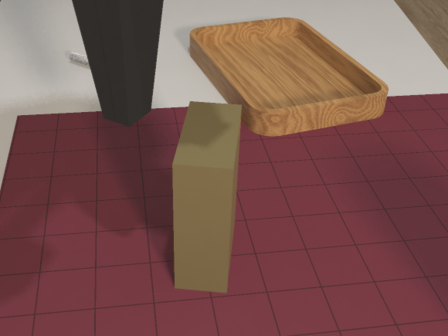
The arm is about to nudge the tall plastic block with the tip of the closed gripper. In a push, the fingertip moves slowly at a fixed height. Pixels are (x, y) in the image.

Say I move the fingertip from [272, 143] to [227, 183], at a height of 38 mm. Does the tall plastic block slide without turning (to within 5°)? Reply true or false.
true
